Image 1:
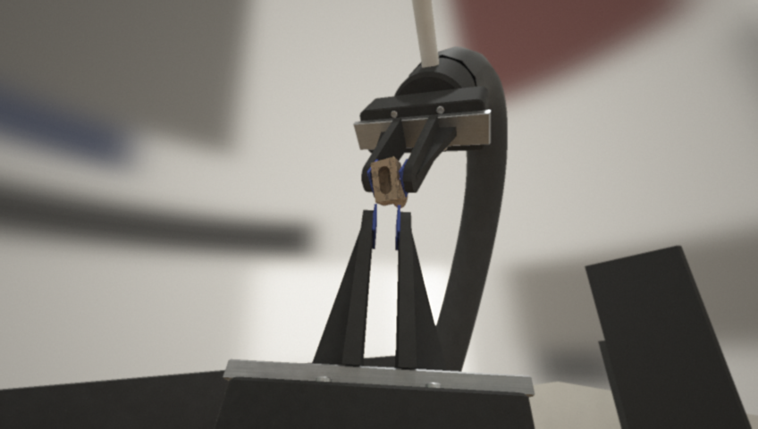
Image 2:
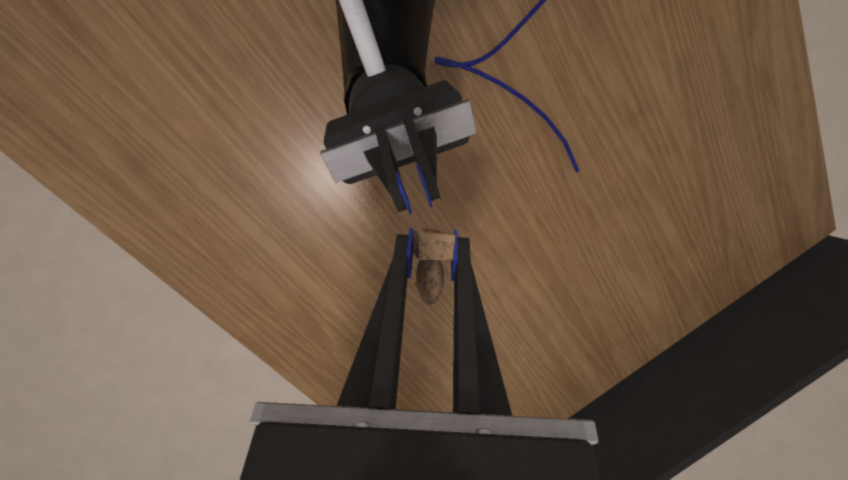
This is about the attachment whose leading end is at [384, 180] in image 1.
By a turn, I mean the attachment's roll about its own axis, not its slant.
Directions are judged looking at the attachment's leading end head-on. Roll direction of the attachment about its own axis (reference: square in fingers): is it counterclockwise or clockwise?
Counterclockwise

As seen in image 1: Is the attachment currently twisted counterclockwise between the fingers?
Yes

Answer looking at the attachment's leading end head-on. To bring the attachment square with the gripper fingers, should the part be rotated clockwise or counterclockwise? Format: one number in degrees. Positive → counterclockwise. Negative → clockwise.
-13

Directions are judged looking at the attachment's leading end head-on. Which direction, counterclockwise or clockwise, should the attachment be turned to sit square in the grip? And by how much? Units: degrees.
Clockwise, 13°
